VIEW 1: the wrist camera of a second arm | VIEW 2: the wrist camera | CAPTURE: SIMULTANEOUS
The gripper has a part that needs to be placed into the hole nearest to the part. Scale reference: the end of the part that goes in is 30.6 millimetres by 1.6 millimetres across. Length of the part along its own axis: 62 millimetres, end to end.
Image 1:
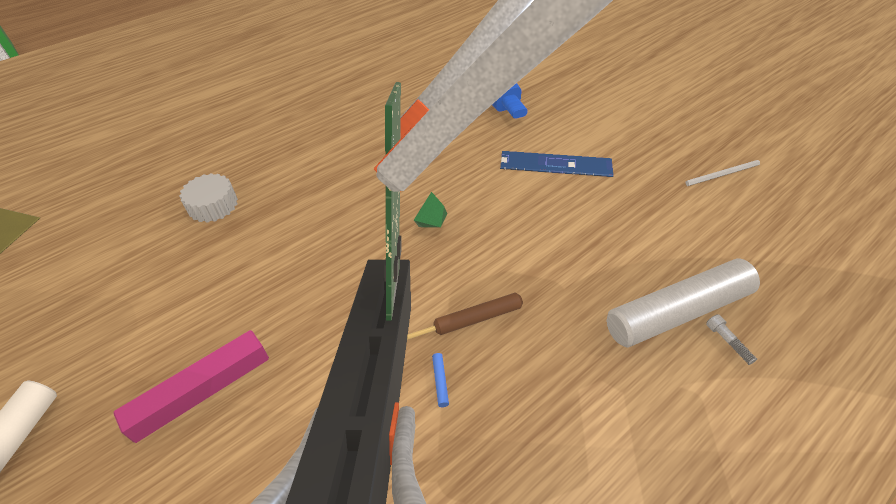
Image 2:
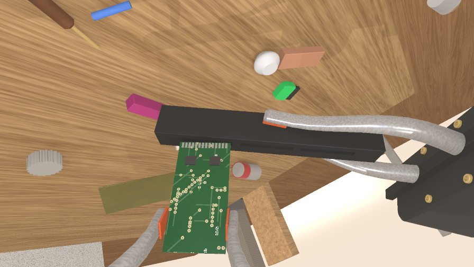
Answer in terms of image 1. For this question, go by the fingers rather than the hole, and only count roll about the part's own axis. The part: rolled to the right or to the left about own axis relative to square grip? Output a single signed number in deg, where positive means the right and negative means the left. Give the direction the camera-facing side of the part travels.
0.0
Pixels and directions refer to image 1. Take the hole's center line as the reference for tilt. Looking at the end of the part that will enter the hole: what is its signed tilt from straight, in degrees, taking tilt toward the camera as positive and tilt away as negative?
-4.2°
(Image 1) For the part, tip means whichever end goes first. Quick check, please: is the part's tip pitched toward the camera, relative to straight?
No
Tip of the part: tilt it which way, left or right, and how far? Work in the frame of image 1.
2.4° to the right
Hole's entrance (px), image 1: (383, 300)
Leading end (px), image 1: (393, 293)
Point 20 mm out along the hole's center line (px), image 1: (380, 243)
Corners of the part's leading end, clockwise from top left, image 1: (394, 269), (399, 269), (391, 321), (386, 320)
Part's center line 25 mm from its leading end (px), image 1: (393, 221)
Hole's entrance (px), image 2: (207, 141)
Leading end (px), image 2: (205, 143)
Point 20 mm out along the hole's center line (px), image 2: (201, 171)
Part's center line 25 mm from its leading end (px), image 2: (201, 181)
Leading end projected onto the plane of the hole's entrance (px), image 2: (206, 139)
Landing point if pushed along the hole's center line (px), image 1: (393, 300)
